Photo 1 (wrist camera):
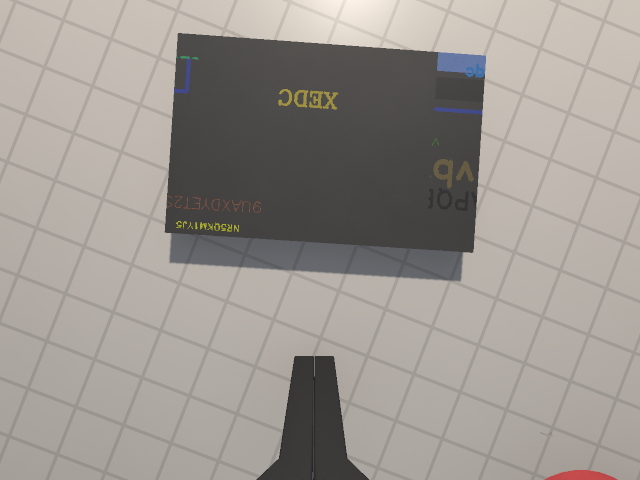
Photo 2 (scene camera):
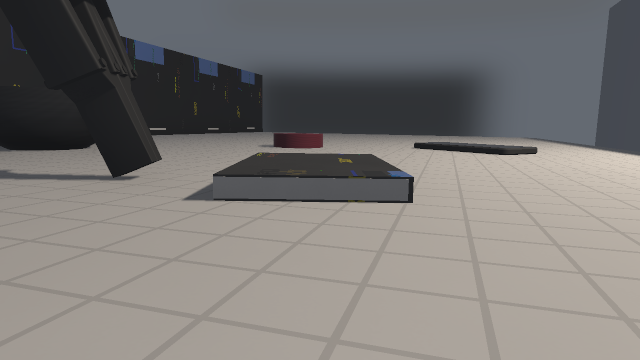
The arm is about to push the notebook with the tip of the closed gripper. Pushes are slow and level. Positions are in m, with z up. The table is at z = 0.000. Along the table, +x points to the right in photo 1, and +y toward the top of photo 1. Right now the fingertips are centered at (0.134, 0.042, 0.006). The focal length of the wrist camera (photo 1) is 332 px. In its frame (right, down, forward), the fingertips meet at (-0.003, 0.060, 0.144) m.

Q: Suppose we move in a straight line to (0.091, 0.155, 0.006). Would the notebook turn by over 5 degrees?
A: Yes

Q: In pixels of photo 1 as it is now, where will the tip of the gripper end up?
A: (216, 116)

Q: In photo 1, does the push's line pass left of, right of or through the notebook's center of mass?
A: Left of it
